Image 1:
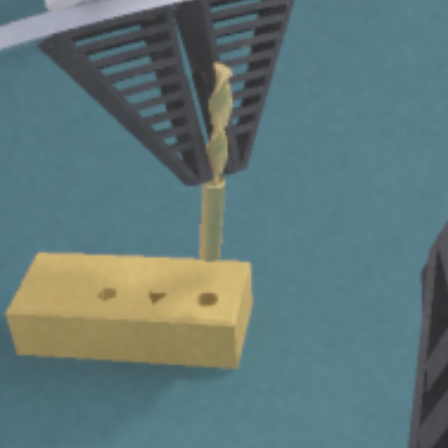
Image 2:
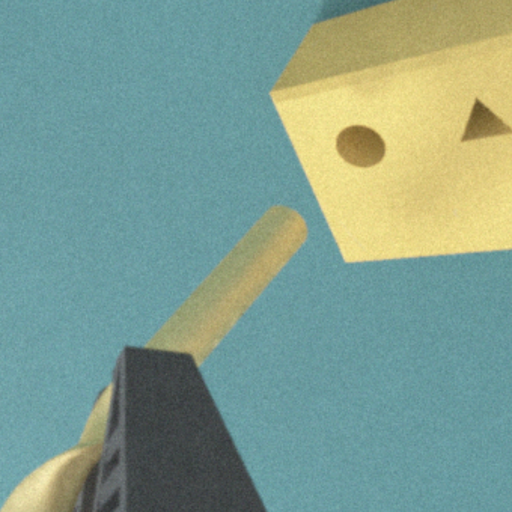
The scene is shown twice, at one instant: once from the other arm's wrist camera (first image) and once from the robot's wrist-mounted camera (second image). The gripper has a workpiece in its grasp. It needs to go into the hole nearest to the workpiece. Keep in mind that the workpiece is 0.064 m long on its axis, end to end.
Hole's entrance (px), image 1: [207, 299]
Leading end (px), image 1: [209, 256]
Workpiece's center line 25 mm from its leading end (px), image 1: [213, 190]
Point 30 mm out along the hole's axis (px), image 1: [200, 218]
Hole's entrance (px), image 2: [360, 146]
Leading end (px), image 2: [288, 223]
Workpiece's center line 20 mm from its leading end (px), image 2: [199, 324]
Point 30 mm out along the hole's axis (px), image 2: [281, 302]
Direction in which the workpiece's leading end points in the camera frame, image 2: [0.59, -0.66, 0.47]
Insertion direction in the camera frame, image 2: [0.44, -0.75, 0.49]
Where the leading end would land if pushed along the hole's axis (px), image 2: [336, 133]
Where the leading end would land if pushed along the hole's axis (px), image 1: [213, 305]

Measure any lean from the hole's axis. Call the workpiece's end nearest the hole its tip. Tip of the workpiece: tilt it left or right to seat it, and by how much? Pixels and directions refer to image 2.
Left by 10°

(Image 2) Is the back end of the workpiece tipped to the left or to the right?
left

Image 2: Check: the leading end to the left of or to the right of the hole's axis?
Left

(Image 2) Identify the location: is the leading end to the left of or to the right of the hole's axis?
Left

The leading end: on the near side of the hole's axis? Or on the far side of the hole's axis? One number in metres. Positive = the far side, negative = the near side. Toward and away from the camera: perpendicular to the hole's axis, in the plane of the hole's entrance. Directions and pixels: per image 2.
-0.0003

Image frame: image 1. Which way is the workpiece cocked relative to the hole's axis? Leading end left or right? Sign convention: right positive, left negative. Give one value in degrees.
-6

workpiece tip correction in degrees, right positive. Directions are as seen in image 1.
6
